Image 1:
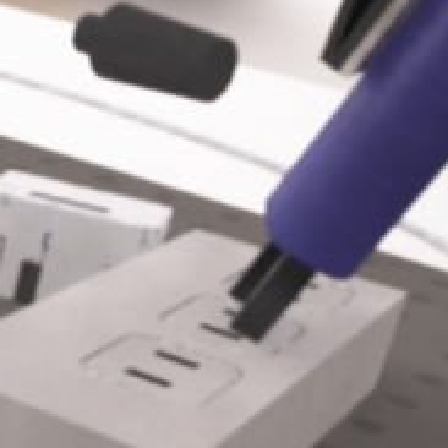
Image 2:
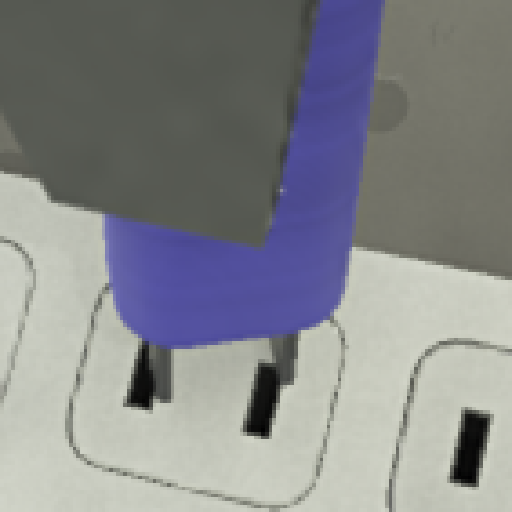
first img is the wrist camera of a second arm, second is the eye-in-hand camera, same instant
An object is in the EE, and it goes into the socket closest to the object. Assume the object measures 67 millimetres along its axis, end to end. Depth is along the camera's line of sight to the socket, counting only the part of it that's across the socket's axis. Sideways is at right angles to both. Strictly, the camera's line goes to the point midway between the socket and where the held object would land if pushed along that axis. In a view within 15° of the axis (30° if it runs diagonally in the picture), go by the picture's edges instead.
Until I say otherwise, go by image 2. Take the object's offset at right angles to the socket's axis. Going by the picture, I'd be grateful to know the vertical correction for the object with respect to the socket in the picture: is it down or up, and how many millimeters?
Down, 1.3 mm
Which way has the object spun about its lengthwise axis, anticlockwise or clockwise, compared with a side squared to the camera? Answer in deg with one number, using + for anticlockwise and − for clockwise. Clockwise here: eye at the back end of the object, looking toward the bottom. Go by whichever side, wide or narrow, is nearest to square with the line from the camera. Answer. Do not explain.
+12.3
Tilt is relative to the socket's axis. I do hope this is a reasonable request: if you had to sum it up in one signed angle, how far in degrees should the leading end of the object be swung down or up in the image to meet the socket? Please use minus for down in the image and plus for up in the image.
+20.5°
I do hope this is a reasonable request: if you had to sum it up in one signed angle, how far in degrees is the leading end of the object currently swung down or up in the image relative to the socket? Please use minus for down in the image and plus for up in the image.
-20.5°
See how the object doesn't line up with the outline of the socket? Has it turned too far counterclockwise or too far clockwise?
counterclockwise
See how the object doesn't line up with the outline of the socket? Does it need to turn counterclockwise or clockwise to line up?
clockwise
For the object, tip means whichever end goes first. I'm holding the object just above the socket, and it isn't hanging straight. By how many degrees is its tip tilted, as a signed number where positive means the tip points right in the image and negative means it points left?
-6.4°
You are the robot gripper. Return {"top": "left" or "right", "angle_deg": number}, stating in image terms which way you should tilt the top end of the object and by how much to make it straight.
{"top": "left", "angle_deg": 6.4}
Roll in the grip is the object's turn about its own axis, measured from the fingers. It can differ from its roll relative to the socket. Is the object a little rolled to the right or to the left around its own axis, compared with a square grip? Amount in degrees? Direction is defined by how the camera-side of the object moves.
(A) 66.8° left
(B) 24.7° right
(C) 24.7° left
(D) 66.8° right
B
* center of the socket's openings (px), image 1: (232, 324)
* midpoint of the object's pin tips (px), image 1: (241, 318)
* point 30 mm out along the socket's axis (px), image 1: (277, 170)
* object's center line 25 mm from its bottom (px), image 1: (327, 213)
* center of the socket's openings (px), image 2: (204, 386)
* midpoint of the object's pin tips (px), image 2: (220, 370)
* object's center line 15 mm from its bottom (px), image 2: (223, 289)
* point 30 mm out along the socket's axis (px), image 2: (171, 327)
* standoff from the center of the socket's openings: 2.2 mm
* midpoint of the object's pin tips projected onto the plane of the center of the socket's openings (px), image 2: (222, 373)
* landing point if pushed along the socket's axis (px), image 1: (238, 329)
